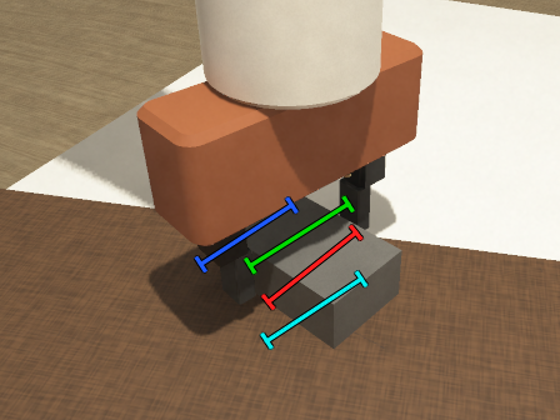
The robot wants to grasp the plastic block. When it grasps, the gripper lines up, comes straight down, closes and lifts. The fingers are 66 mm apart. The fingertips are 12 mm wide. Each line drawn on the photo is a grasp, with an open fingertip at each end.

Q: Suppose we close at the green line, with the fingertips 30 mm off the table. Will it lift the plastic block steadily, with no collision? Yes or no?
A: No
